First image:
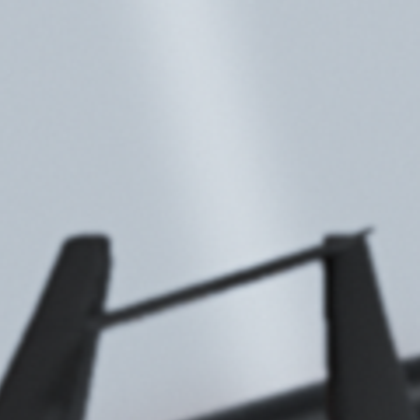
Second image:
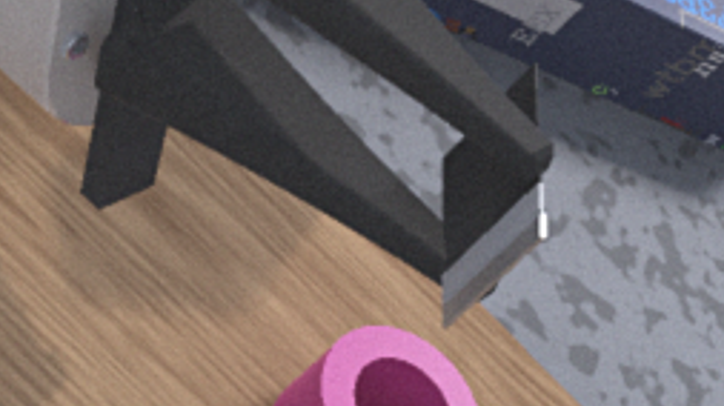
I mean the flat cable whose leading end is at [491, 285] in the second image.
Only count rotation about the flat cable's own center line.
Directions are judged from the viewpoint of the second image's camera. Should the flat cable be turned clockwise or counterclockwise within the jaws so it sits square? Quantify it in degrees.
17° counterclockwise
